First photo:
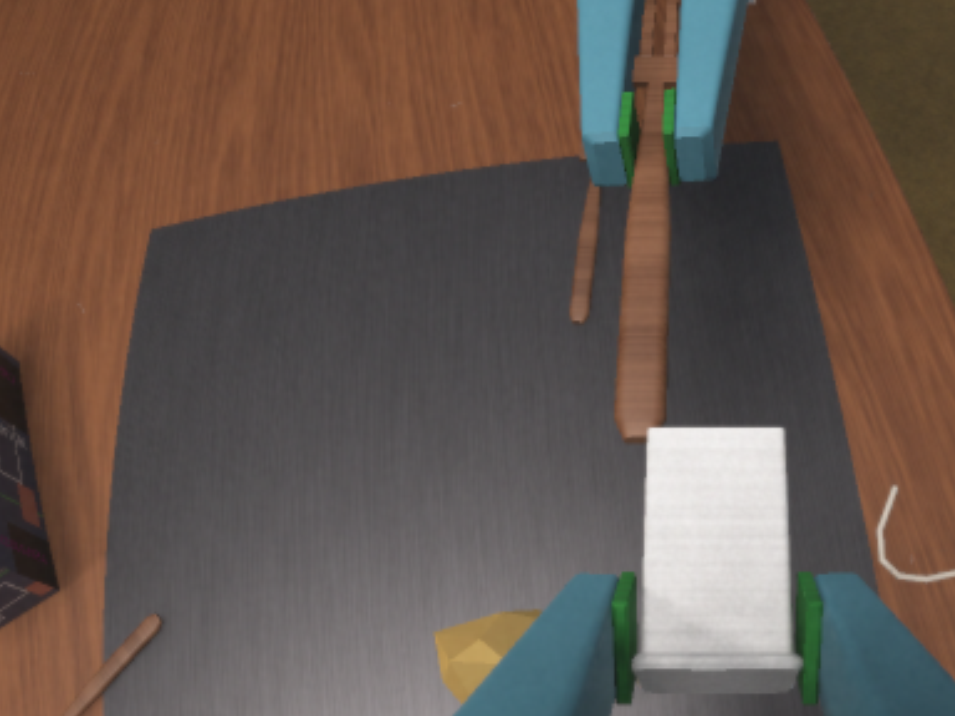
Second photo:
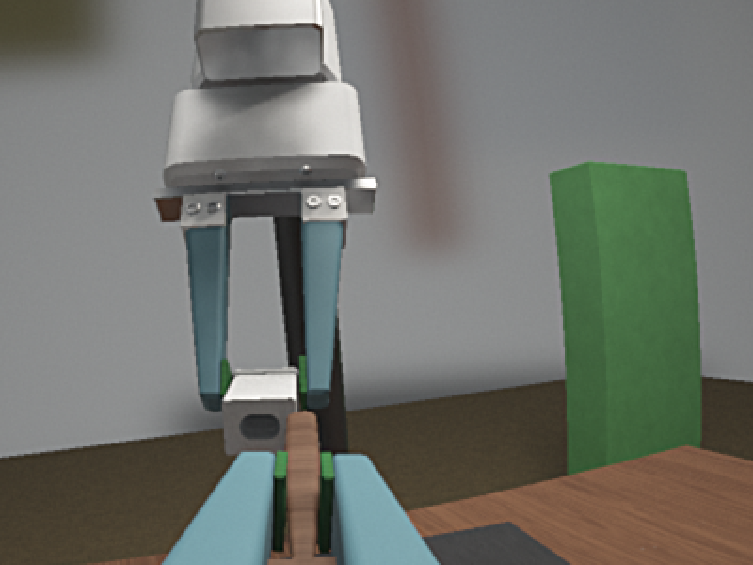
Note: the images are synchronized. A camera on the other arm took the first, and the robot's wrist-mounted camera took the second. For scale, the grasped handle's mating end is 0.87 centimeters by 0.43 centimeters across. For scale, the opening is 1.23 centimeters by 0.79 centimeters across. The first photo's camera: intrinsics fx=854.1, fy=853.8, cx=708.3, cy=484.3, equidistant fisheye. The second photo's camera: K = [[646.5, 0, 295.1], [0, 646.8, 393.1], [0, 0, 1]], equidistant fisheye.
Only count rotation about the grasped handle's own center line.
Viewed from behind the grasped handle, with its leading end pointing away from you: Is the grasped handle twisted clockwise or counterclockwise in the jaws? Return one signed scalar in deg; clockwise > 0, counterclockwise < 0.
-4
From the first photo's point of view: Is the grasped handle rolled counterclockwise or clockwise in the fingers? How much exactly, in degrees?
clockwise, 4°
